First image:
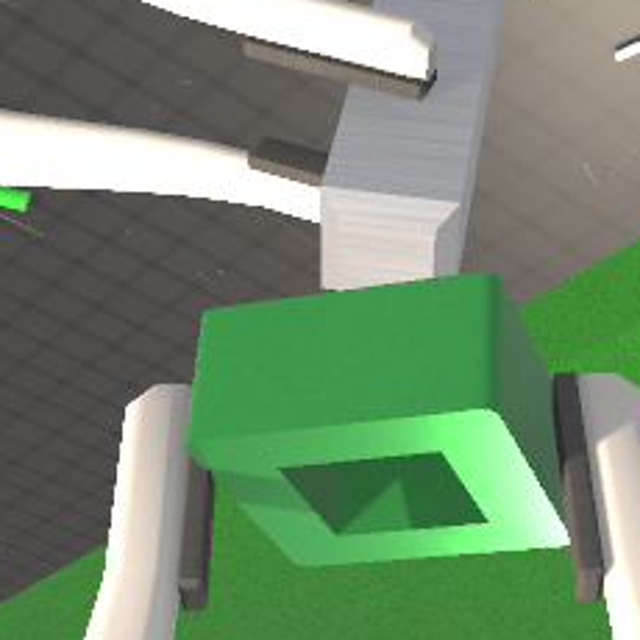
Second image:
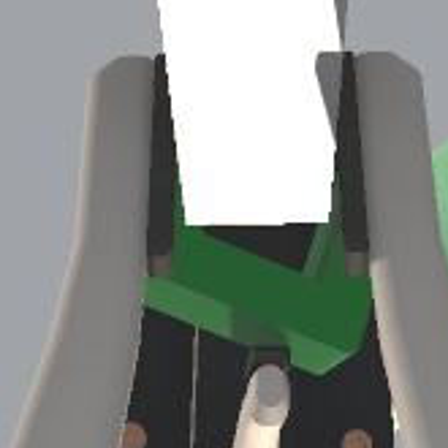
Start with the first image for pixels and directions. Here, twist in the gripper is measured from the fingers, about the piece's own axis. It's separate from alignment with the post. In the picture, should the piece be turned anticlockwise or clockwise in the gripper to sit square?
clockwise
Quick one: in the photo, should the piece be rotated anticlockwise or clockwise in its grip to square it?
It should be rotated clockwise in its grip.
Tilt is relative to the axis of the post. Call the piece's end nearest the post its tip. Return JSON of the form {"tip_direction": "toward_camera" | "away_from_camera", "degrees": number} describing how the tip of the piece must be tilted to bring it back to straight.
{"tip_direction": "away_from_camera", "degrees": 13}
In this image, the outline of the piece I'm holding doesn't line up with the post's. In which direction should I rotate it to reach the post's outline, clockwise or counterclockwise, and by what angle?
Clockwise, 19°.
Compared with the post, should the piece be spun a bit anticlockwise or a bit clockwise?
clockwise
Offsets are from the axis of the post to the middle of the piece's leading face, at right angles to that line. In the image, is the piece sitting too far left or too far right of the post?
Right
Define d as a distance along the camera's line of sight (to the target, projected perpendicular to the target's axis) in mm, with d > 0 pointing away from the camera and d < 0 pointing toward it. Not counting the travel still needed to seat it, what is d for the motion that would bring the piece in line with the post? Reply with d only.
3
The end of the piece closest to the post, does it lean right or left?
It leans left.
